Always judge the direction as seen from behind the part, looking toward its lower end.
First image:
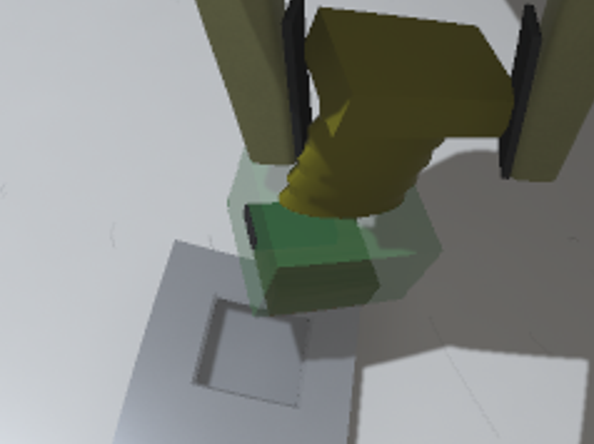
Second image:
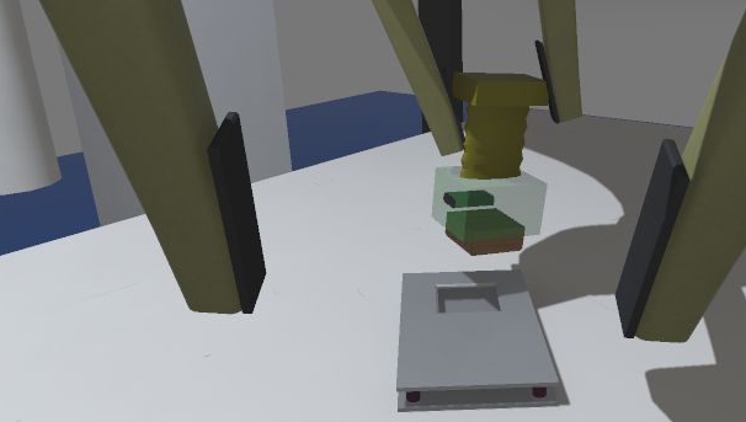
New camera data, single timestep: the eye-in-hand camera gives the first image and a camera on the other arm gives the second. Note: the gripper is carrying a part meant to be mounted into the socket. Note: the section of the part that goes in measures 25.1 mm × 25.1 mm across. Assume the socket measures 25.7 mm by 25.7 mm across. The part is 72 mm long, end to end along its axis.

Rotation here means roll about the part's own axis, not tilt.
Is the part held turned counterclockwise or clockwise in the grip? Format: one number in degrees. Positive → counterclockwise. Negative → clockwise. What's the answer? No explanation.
+24.2
